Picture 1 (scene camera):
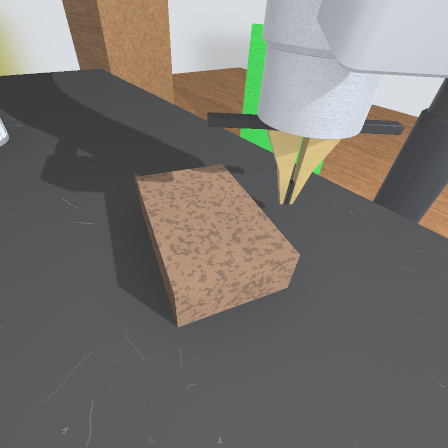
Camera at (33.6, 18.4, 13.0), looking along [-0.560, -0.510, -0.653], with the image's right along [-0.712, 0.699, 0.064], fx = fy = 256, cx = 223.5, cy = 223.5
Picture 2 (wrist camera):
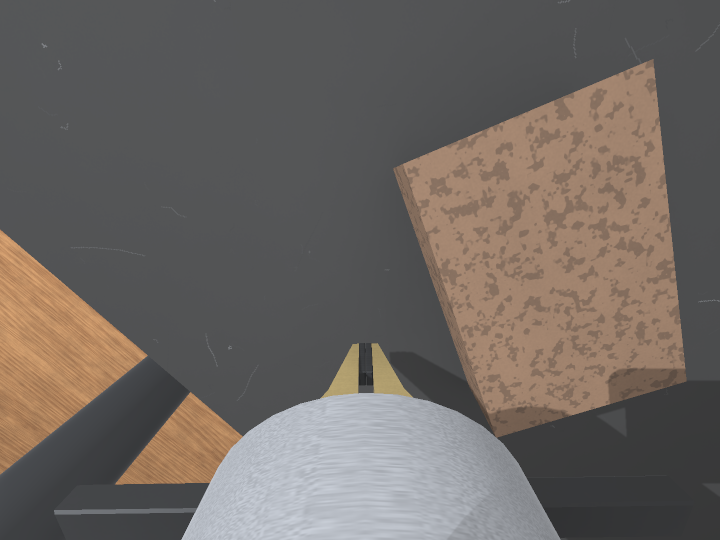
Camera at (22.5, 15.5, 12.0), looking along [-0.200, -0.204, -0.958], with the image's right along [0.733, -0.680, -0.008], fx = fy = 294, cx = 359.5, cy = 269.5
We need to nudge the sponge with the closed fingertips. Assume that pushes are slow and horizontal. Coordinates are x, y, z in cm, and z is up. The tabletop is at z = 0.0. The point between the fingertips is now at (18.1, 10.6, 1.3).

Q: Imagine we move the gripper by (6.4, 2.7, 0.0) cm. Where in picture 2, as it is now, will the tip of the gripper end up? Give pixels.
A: (448, 187)

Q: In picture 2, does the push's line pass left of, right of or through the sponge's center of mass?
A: Left of it

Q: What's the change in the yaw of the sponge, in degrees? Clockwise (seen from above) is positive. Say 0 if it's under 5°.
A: 20

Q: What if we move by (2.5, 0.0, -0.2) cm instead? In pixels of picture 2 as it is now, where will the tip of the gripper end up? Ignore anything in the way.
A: (411, 309)

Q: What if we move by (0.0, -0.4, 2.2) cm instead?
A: (374, 390)
